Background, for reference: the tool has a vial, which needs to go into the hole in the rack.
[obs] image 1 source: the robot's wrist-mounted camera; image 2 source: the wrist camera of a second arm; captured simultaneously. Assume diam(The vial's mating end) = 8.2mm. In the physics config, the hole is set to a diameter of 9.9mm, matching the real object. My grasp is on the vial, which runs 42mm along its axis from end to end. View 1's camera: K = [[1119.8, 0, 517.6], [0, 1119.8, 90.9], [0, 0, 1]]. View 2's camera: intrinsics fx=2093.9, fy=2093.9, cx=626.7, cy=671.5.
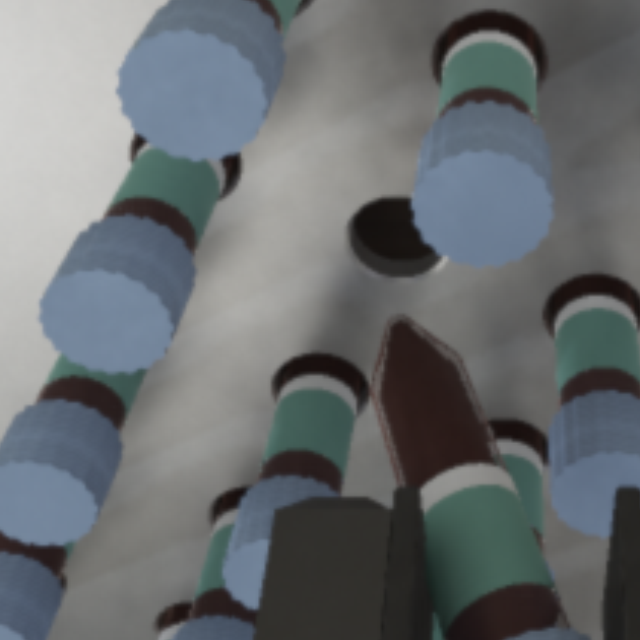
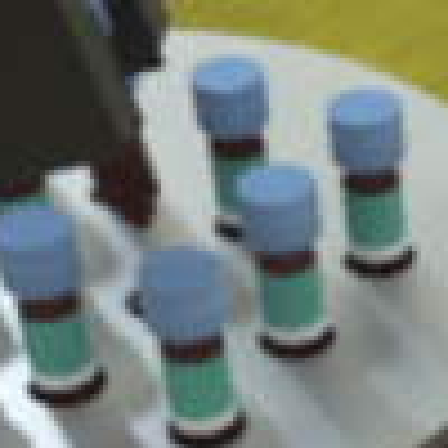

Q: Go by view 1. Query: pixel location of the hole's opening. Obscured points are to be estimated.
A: [398, 240]

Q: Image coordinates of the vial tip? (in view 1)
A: [397, 322]

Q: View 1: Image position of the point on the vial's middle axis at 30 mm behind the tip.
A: [500, 614]

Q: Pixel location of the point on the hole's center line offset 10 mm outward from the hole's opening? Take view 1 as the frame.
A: [388, 305]

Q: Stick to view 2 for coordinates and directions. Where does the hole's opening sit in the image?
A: [162, 299]

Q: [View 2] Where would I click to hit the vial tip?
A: [145, 227]

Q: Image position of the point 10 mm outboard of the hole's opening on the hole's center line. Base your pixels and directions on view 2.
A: [150, 236]

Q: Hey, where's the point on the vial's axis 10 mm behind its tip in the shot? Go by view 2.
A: [124, 177]

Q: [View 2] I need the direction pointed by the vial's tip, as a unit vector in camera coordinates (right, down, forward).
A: [0.06, 0.46, 0.88]

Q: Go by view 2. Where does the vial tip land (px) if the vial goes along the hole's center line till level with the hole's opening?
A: [159, 303]

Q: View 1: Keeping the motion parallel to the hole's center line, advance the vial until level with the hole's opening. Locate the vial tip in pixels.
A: [409, 242]

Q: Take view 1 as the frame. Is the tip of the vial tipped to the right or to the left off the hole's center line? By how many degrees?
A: left, 19°

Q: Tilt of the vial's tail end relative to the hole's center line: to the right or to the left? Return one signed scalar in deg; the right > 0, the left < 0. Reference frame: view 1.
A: 19

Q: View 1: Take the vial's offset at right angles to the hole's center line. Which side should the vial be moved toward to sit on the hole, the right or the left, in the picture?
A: left

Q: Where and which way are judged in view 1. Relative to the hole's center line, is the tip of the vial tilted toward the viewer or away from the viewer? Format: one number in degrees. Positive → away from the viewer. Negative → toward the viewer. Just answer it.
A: 0

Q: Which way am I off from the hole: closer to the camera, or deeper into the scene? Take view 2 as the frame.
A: Closer to the camera.
